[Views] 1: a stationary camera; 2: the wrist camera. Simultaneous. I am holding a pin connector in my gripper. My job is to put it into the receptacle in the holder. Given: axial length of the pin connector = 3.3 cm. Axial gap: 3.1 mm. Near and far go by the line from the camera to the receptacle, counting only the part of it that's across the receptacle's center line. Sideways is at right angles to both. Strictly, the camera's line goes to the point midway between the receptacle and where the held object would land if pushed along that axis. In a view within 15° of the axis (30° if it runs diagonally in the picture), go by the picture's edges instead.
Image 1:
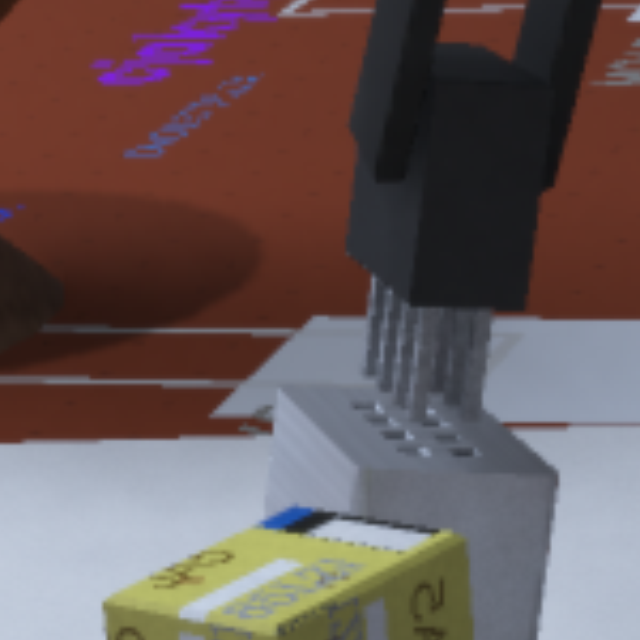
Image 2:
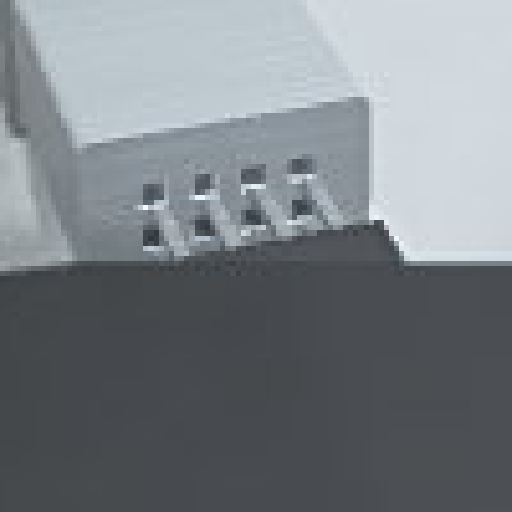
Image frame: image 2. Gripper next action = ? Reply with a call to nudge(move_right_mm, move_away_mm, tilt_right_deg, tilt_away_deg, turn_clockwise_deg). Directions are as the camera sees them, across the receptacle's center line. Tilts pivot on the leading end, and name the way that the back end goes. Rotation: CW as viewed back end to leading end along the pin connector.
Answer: nudge(0.0, 0.0, 0, 0, 0)
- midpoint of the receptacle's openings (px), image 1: (414, 428)
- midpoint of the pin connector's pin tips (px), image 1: (418, 397)
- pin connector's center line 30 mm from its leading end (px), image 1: (457, 87)
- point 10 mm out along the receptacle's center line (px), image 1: (427, 327)
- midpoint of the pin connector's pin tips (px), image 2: (237, 220)
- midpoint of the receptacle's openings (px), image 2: (229, 203)
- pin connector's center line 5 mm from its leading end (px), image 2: (252, 249)
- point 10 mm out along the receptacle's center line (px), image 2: (258, 260)
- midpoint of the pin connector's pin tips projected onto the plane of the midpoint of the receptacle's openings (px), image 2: (228, 203)
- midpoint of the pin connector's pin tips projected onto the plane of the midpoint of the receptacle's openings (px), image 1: (414, 428)
